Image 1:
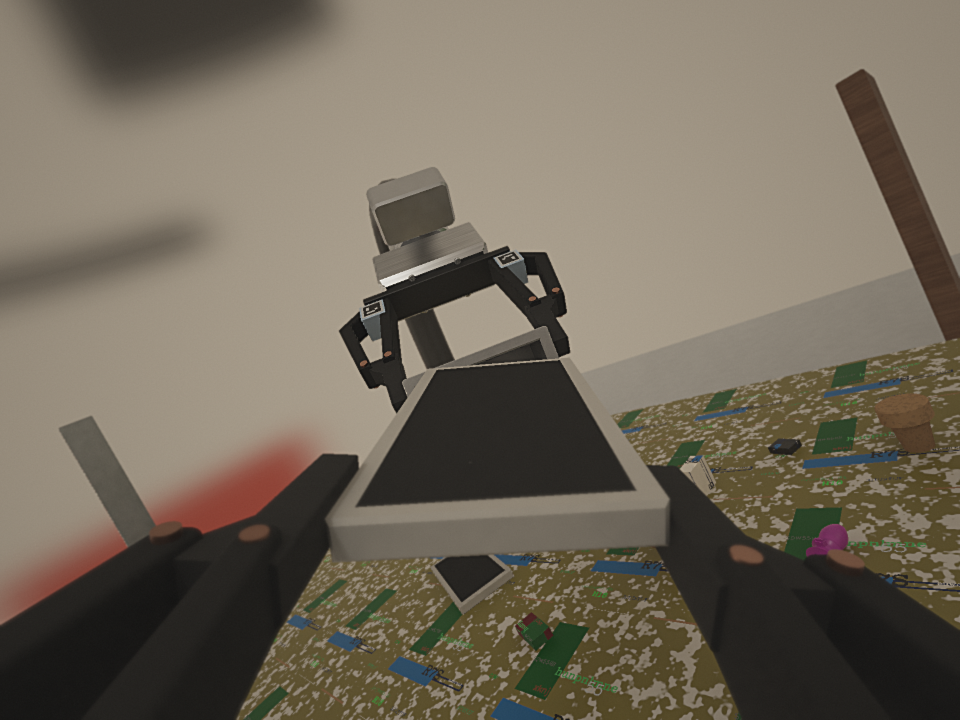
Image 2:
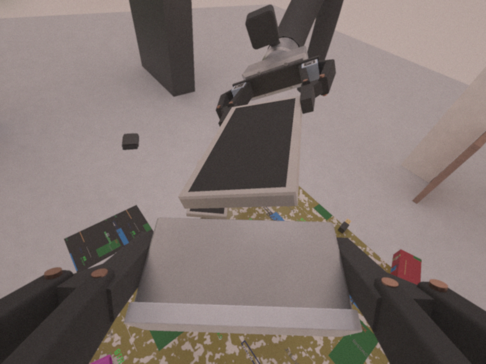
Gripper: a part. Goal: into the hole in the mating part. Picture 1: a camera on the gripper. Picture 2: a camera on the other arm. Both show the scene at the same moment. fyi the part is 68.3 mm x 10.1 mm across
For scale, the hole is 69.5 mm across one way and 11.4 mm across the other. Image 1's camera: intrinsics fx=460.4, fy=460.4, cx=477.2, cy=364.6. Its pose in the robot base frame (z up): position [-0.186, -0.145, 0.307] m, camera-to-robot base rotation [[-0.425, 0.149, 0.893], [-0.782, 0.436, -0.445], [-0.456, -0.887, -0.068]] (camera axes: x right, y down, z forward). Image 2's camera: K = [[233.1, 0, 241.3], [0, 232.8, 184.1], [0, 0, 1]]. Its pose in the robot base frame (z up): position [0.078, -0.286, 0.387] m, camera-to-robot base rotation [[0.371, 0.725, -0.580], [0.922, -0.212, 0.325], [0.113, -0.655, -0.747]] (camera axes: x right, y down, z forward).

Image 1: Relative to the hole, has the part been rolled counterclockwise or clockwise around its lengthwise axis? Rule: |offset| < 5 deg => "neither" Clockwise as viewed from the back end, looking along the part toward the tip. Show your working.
Across its tip, its midline runs from [431, 378] to [567, 367]
Matched to the hole, that would run from [436, 395] to [563, 349]
So it's rolled about 16° clockwise
Answer: clockwise

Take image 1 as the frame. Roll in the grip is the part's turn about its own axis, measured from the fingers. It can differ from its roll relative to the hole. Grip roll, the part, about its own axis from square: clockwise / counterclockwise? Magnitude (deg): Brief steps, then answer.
Across its tip, its midline runs from [431, 378] to [567, 367]
Square in the fingers, that would run from [431, 371] to [567, 374]
So it's rolled about 6° counterclockwise
Answer: counterclockwise, 6 deg

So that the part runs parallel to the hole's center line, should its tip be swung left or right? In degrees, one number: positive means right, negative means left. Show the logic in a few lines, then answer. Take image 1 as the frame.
Tip at [498, 372]
50 mm back along its center line: [497, 404]
If it were straight, that would be at [511, 370]
The difference has a component of 12.6 px left
At about 2.64 px/mm, that's 12.6 / 2.64 = 4.8 mm
Its back end leans asin(4.8 / 50) = 6° that way, so its tip points right
Answer: -6

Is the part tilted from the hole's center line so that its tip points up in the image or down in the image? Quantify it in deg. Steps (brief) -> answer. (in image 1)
Tip at [498, 372]
50 mm back along its center line: [497, 404]
If it were straight, that would be at [511, 370]
The difference has a component of 33.8 px down in the image
At about 2.66 px/mm, that's 33.8 / 2.66 = 12.7 mm
Its back end leans asin(12.7 / 50) = 15° that way, so its tip points up in the image
Answer: up, 15 deg

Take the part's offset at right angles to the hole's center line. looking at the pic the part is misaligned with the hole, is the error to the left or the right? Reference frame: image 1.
to the right
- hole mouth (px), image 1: [482, 373]
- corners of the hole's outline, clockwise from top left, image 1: [416, 387], [539, 339], [547, 359], [423, 407]
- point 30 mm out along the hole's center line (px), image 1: [486, 372]
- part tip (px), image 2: [233, 202]
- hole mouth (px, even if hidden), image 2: [244, 230]
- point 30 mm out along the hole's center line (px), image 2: [245, 182]
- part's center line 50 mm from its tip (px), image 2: [250, 153]
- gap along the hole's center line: 18.0 mm
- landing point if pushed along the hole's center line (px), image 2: [231, 232]
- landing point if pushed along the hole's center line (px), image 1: [495, 373]

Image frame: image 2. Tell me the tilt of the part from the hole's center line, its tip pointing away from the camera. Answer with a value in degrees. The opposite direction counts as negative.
-12

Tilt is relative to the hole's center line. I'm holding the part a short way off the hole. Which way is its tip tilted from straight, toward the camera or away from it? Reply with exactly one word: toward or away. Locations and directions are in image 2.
toward
